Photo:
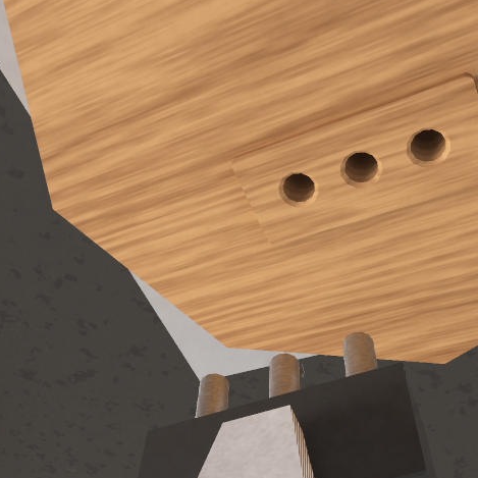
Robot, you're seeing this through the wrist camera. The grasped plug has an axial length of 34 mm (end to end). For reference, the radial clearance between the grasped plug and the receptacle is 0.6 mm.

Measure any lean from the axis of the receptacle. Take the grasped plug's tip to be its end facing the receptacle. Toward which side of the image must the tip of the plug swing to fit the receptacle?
Right
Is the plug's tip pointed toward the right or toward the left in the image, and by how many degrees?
Toward the left, 7°
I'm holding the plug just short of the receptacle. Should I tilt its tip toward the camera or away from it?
Toward the camera.
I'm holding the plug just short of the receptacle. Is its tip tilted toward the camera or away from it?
Away from the camera.
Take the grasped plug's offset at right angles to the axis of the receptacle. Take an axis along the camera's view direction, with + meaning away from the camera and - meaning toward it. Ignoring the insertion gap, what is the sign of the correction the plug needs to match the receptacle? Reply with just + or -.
-
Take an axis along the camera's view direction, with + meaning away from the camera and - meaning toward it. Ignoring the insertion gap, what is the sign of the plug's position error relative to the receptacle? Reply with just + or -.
+
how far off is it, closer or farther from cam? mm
farther, 17 mm
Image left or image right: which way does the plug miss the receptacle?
Image left
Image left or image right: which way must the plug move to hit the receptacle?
Image right
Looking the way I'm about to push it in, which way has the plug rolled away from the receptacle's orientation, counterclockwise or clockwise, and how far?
Clockwise, 3°.
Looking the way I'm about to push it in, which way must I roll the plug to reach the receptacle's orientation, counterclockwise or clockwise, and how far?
Counterclockwise, 3°.
